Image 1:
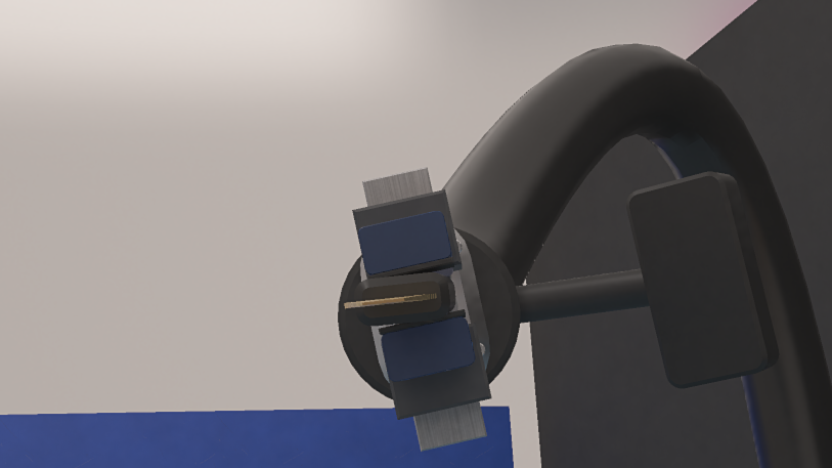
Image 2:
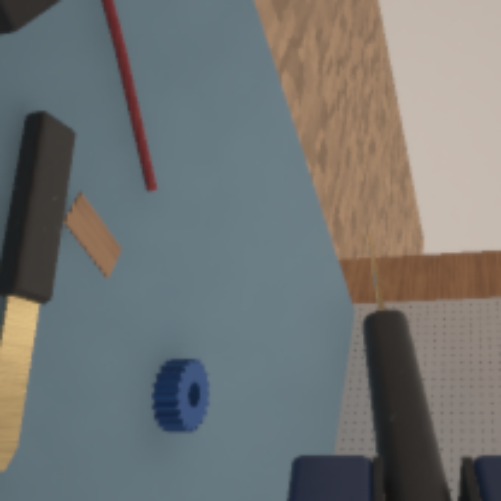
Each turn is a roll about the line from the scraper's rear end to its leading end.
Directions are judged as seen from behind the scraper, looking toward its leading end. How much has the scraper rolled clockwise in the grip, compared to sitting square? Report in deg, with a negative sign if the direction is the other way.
-7
